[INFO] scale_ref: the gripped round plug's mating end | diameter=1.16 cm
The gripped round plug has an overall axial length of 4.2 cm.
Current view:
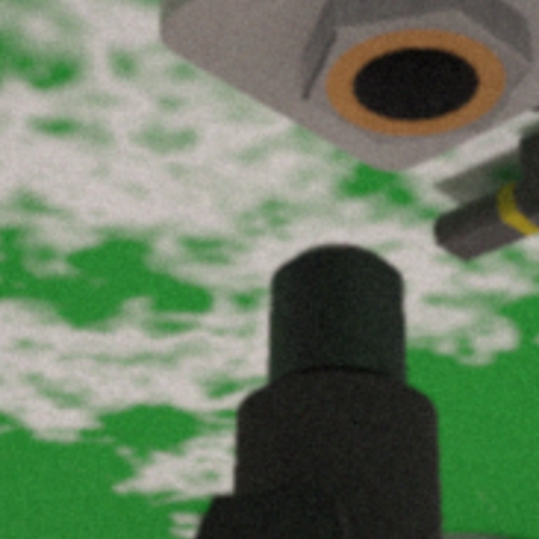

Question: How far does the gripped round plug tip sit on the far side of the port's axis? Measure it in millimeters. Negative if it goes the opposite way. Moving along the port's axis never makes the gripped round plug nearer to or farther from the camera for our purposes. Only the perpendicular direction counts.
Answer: 1.7
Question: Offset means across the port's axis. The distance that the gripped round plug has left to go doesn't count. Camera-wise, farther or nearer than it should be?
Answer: Farther
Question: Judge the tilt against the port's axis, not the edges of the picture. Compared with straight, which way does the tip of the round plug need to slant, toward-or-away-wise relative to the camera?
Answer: Toward the camera
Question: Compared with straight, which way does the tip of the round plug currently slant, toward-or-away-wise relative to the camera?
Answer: Away from the camera
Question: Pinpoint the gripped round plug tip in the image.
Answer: (337, 267)
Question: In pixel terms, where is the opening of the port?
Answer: (415, 85)
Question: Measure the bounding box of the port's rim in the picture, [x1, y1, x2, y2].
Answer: [351, 46, 479, 121]
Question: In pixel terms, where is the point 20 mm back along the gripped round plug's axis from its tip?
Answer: (336, 487)
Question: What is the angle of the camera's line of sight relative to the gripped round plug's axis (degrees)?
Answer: 59°
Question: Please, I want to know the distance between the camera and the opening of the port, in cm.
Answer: 12.7 cm
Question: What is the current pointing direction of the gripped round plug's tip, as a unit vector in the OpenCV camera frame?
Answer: [0.00, -0.84, 0.55]
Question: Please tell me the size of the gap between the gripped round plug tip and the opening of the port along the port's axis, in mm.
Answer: 17.8 mm
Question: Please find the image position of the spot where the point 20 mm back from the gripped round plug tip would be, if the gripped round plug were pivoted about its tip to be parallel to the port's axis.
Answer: (340, 490)
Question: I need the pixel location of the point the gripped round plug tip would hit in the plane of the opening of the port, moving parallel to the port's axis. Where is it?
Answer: (334, 99)
